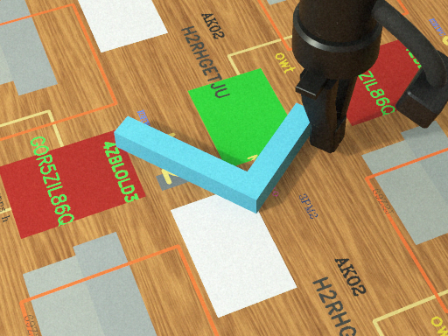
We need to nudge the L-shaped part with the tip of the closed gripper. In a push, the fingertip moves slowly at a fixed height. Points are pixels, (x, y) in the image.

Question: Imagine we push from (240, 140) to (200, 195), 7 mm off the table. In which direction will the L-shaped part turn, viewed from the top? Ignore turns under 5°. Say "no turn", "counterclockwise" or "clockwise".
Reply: no turn
